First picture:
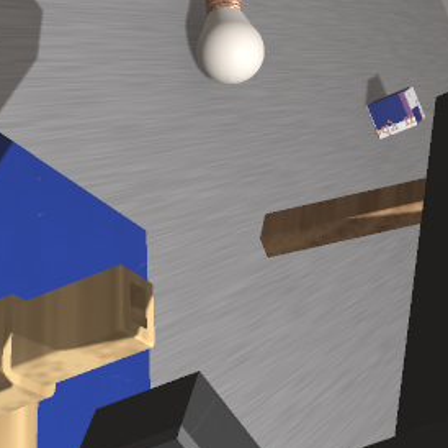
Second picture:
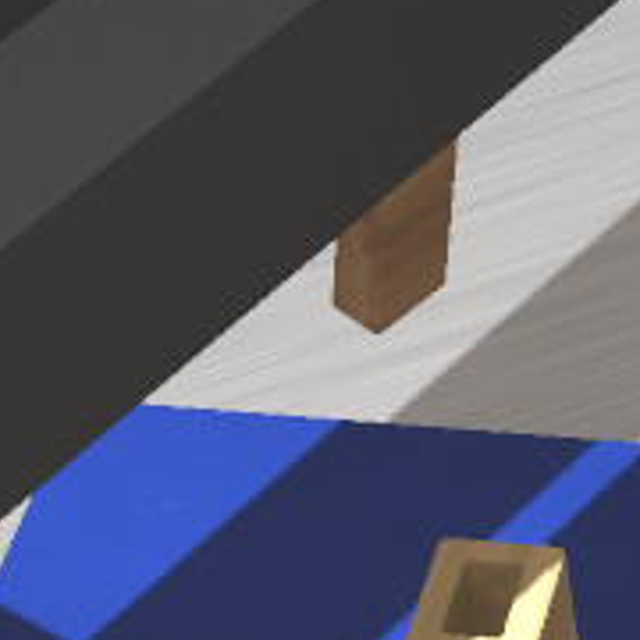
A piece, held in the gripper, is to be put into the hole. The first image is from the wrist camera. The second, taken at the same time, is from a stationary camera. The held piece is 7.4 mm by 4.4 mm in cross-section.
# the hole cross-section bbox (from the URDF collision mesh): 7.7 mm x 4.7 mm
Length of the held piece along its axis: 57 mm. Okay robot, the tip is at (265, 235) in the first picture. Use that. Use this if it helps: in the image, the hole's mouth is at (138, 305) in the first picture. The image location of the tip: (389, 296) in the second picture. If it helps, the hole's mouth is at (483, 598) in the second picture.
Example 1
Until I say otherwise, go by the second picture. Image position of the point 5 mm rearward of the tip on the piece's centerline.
(392, 244)

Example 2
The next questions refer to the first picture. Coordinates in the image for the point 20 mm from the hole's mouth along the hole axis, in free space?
(237, 267)

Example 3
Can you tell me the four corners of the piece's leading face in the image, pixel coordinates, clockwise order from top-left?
(264, 213), (272, 233), (267, 258), (259, 238)

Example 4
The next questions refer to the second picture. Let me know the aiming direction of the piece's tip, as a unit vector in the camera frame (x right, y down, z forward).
[-0.09, 0.65, 0.76]

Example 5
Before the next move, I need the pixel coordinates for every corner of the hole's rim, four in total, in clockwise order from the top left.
(464, 559), (525, 565), (501, 638), (439, 633)

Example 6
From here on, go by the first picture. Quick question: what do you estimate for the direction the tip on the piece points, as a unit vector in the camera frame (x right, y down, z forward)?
[-0.97, 0.22, 0.04]

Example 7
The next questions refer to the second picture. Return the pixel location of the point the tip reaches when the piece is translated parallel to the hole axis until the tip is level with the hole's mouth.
(439, 579)

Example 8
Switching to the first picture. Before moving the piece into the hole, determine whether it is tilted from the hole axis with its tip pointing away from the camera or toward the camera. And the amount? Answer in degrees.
9° toward

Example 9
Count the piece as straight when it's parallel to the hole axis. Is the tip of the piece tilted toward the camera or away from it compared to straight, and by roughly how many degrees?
Toward the camera, 9°

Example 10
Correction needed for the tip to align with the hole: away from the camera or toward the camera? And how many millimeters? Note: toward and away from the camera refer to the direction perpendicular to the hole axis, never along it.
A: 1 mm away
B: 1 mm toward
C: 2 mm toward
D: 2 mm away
D

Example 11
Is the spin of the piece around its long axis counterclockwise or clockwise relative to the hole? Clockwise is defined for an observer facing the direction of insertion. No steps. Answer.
clockwise

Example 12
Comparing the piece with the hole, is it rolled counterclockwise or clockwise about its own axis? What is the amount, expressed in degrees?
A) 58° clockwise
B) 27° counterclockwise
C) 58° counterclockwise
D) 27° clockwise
D

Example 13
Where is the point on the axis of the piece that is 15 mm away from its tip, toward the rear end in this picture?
(351, 216)

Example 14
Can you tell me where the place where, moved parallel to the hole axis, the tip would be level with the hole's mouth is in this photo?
(125, 289)

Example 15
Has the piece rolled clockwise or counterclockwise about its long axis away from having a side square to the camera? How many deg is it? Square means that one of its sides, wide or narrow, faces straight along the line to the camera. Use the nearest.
32° counterclockwise

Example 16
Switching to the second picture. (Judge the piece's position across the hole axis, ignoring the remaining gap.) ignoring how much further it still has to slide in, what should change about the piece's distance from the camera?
make it closer

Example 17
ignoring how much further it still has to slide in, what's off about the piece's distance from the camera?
it's too far
